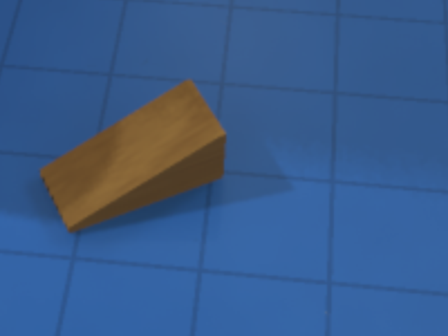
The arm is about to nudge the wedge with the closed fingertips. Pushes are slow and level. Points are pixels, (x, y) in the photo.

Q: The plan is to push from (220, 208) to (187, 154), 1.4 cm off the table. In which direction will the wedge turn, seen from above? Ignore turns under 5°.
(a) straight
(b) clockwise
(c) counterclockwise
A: c

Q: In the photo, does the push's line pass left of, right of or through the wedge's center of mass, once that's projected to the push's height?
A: Right of it

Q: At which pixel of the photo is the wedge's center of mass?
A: (150, 155)
